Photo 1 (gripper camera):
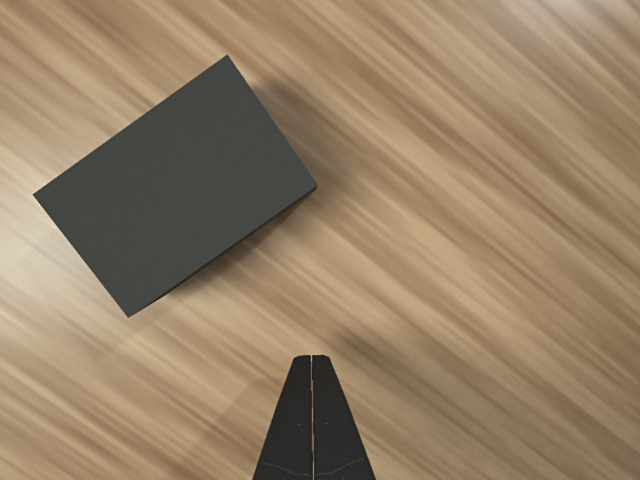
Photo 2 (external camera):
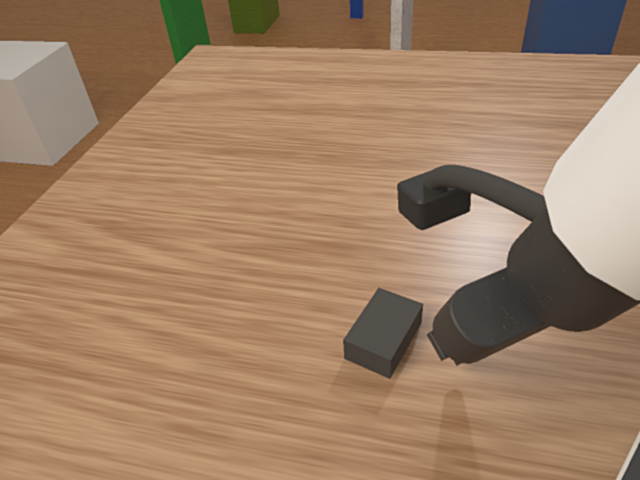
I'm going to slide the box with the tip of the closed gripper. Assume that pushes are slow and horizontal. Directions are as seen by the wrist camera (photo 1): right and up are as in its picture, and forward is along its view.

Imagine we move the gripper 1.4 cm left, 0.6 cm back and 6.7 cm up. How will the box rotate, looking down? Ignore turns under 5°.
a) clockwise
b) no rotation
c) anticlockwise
c

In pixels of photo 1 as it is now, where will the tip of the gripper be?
(260, 134)
